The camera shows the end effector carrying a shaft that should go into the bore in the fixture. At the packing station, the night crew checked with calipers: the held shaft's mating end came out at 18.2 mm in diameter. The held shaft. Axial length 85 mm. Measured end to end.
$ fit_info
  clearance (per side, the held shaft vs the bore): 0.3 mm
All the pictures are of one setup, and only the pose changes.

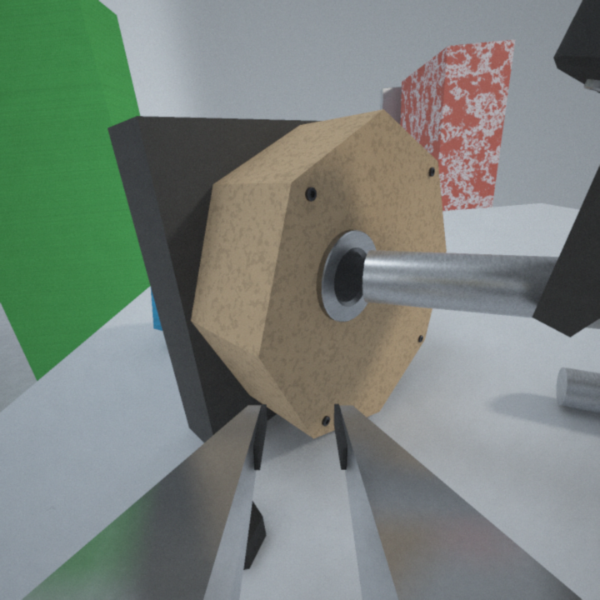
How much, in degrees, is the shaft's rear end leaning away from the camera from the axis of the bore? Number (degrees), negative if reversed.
21
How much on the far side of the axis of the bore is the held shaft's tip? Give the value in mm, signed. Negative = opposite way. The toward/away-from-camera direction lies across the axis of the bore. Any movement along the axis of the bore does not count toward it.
0.9
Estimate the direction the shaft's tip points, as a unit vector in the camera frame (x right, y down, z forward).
[-0.92, -0.09, 0.38]

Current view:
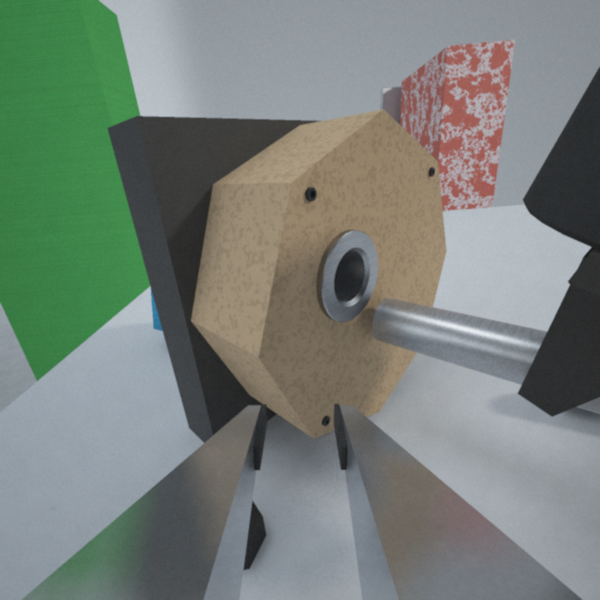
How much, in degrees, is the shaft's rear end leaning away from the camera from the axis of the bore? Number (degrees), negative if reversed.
3
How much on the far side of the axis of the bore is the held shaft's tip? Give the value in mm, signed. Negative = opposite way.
24.8
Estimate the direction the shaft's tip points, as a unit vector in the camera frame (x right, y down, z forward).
[-0.75, -0.19, 0.63]

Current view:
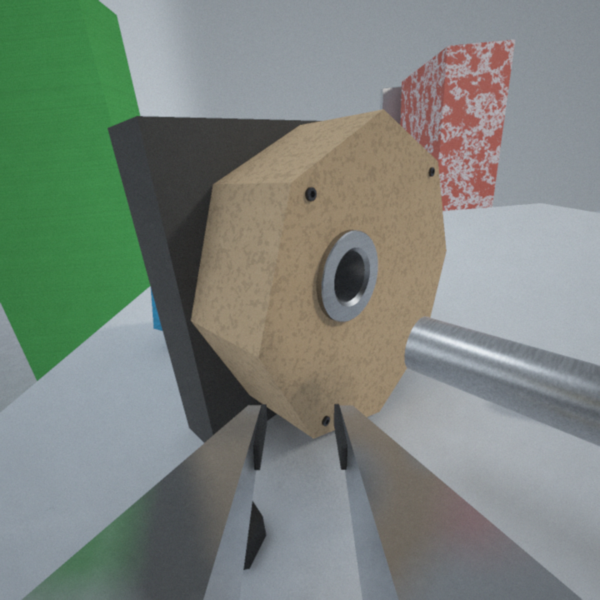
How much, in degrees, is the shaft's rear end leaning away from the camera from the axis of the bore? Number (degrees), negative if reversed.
1
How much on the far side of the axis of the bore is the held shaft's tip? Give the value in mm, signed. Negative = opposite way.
9.0
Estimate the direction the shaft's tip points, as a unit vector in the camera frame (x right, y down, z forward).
[-0.71, -0.23, 0.66]

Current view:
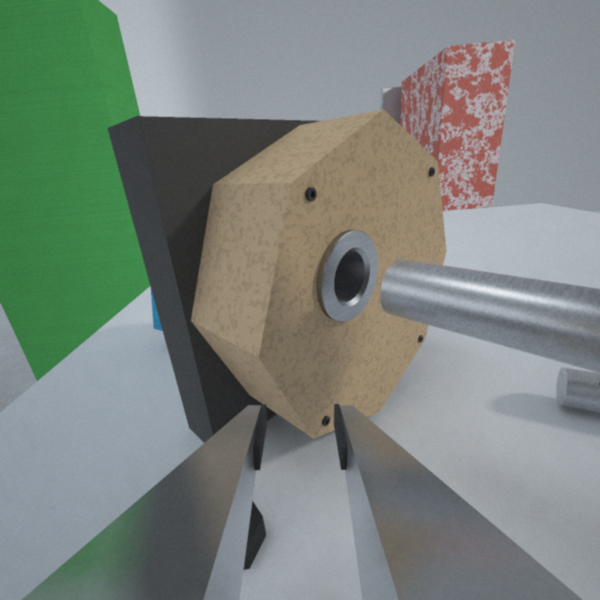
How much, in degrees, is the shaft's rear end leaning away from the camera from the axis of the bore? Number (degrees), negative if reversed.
0
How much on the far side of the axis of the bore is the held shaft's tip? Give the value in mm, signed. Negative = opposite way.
0.0
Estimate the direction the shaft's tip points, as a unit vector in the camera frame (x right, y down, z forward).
[-0.71, -0.21, 0.67]

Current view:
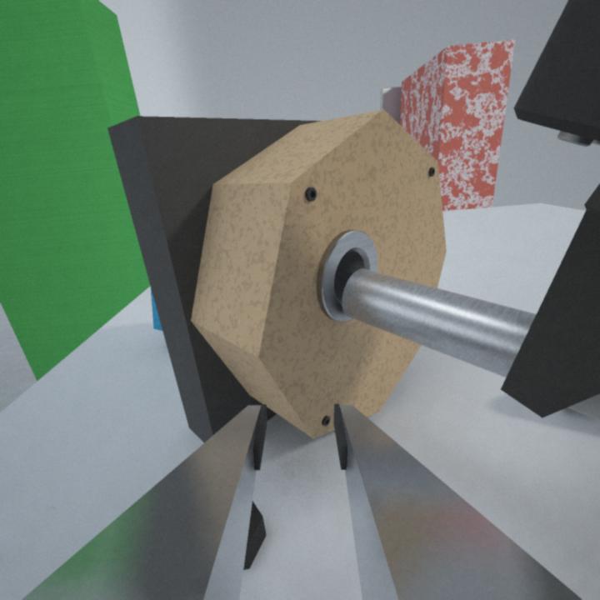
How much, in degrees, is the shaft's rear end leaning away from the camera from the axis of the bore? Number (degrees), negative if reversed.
2
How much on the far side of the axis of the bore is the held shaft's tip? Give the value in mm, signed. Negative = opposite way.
2.3
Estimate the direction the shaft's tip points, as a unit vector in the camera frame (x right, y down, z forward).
[-0.72, -0.27, 0.64]

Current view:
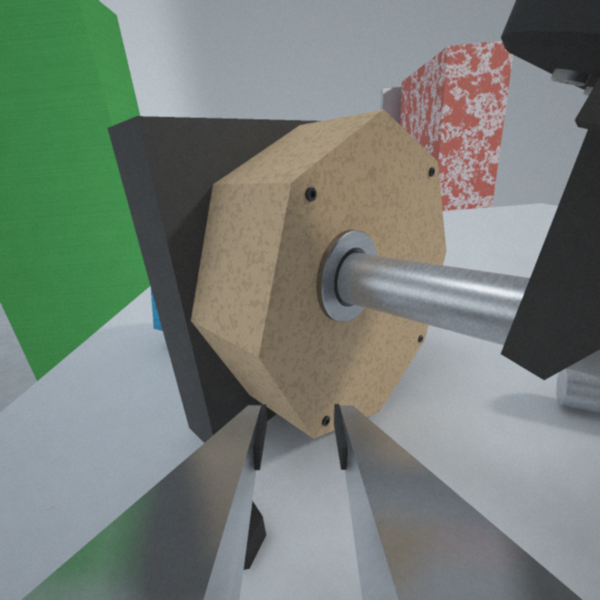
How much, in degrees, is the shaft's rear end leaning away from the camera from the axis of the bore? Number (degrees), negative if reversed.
0
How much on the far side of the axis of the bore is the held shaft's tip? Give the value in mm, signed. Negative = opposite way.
-0.1
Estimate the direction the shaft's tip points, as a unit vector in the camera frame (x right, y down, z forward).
[-0.72, -0.21, 0.67]

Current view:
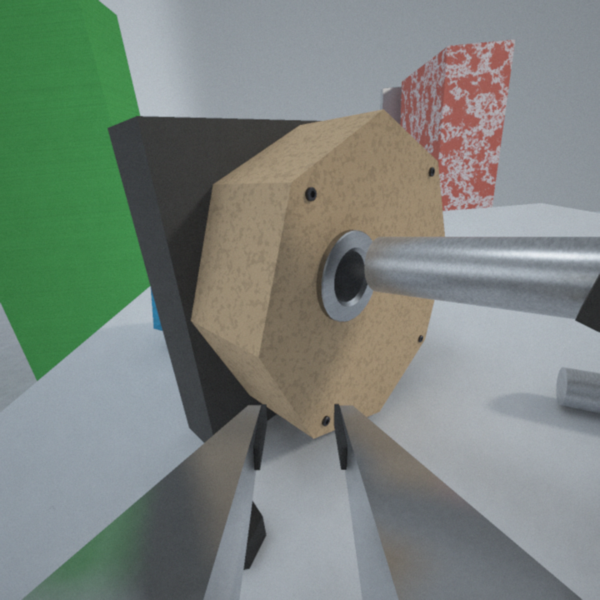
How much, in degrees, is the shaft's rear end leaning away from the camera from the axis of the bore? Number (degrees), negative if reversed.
-2
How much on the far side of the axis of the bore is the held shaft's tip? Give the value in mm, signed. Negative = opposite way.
-1.9
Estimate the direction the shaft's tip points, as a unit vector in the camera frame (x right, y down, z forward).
[-0.70, -0.13, 0.71]

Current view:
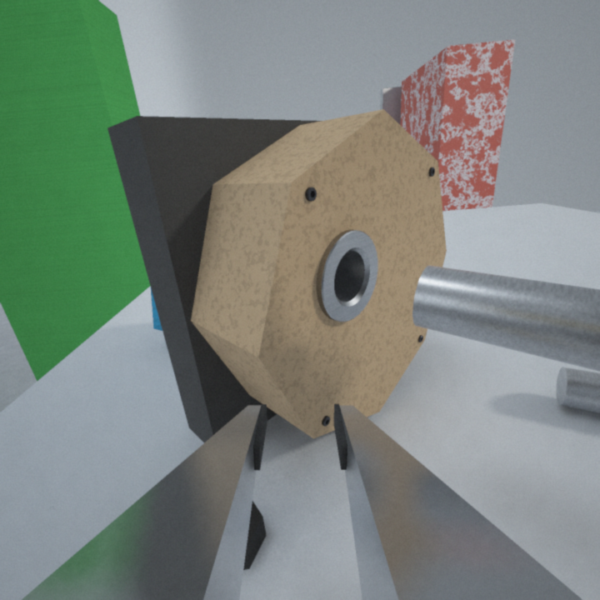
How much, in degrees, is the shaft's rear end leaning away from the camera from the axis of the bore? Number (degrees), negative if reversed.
8
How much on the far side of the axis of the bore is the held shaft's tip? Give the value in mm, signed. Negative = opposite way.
-3.3
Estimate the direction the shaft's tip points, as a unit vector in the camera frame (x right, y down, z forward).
[-0.80, -0.20, 0.56]
